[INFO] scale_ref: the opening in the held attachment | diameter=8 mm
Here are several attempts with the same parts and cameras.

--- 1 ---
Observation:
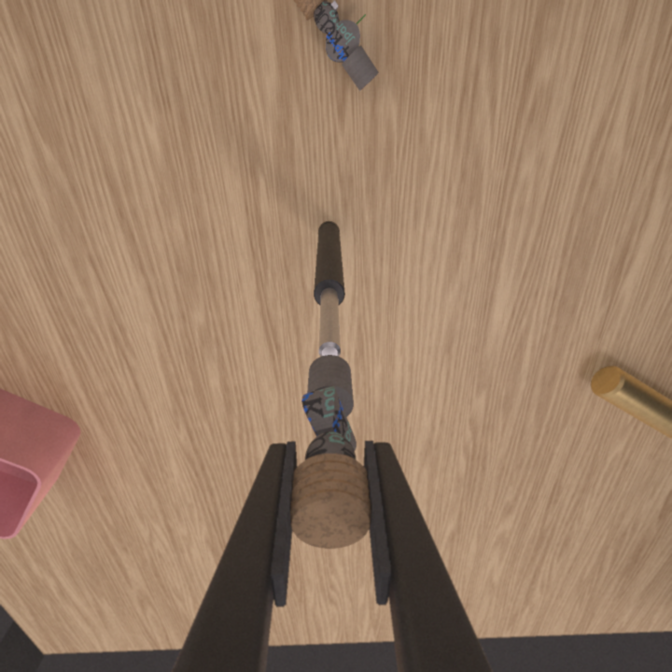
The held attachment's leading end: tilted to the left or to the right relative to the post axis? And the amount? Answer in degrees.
0.0 degrees

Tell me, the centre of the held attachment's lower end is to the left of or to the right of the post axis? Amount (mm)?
0.0 mm

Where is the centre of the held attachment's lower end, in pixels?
(329, 372)

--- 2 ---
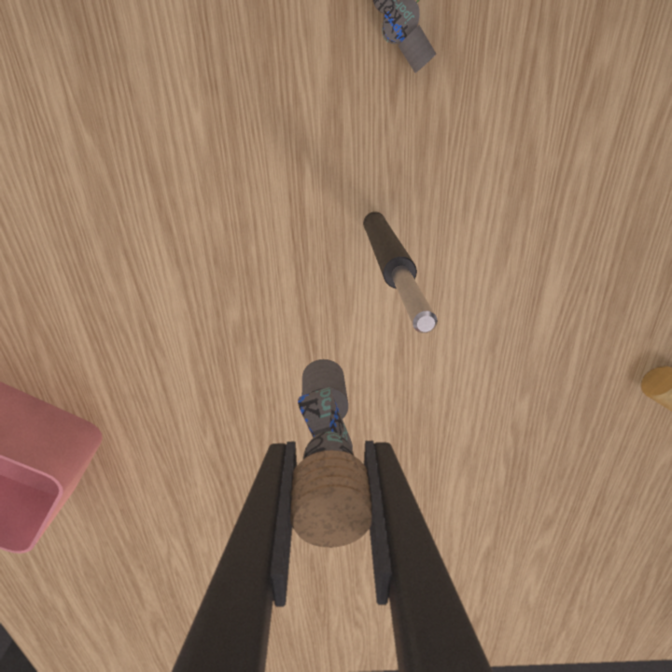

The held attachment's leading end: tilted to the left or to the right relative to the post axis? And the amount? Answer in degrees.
left, 2.7 degrees

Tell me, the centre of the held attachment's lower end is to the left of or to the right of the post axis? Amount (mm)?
left, 33.4 mm

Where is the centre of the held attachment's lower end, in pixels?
(323, 376)

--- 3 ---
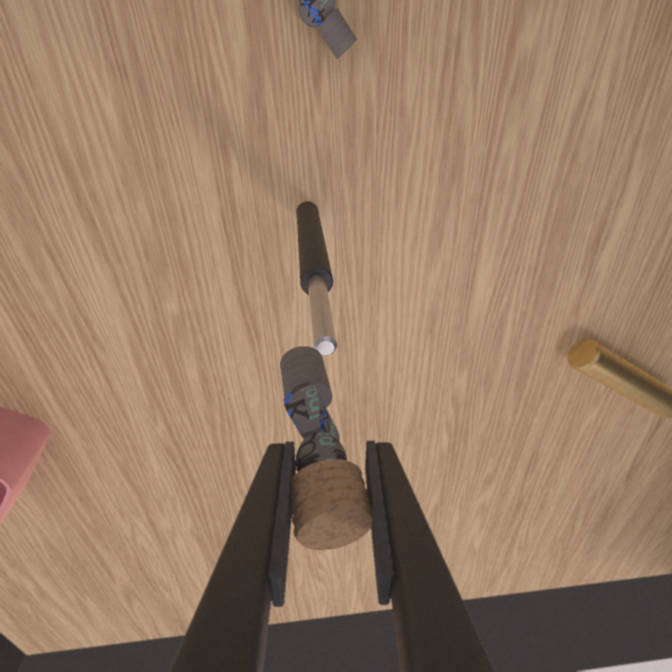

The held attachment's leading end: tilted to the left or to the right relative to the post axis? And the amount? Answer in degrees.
left, 5.7 degrees

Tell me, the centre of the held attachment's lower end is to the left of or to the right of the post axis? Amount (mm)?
left, 7.7 mm

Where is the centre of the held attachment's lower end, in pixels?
(301, 362)

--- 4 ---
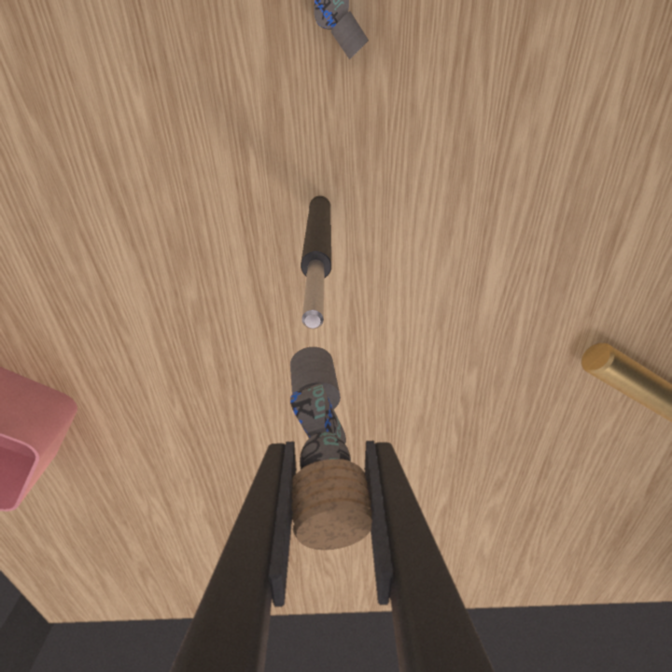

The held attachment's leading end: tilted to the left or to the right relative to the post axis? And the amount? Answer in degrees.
left, 7.3 degrees

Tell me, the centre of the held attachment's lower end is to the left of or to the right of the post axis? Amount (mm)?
right, 0.5 mm

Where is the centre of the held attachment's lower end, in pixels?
(311, 363)

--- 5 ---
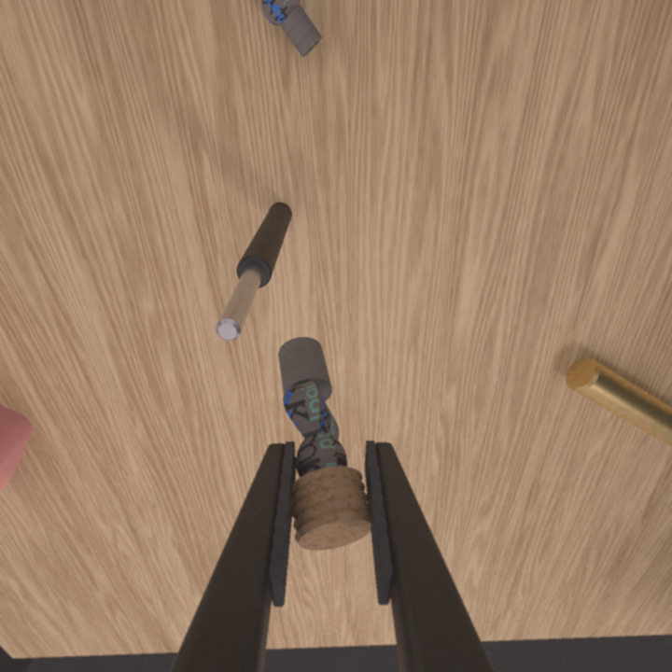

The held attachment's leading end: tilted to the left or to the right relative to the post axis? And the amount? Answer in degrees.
left, 14.8 degrees

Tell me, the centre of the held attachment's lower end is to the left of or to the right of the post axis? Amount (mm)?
right, 21.6 mm

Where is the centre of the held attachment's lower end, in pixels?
(300, 351)

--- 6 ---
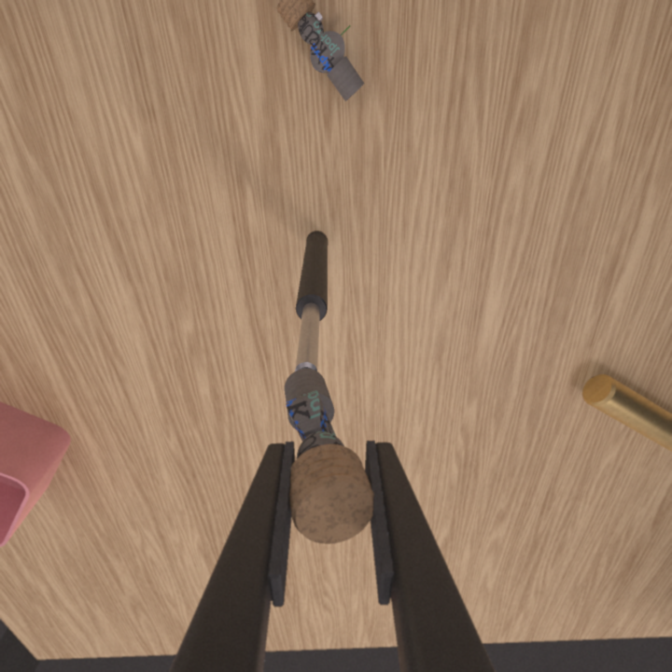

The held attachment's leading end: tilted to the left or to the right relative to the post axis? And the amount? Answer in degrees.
left, 8.7 degrees

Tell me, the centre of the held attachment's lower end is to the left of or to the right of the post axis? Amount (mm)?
0.0 mm

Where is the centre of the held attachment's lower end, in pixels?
(305, 386)

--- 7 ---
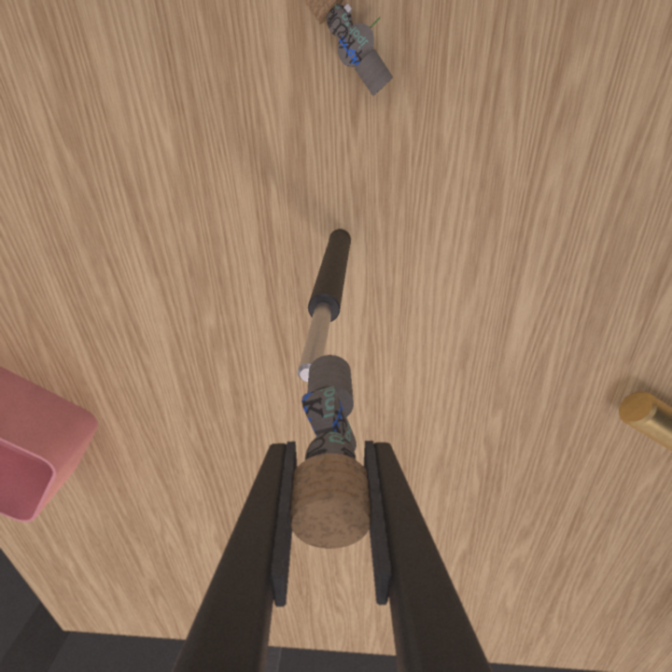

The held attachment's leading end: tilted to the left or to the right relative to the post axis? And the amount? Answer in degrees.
left, 5.3 degrees

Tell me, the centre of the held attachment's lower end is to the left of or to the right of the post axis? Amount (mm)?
right, 6.3 mm

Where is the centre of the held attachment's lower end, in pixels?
(329, 372)

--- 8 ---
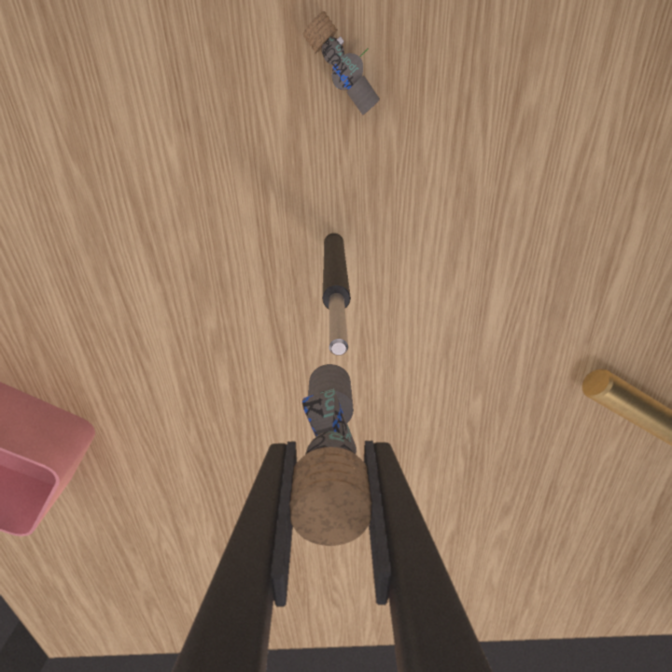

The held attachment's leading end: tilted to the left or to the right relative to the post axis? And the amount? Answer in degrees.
left, 0.1 degrees

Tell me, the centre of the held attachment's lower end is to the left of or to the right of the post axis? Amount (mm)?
left, 3.3 mm

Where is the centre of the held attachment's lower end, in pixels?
(329, 382)
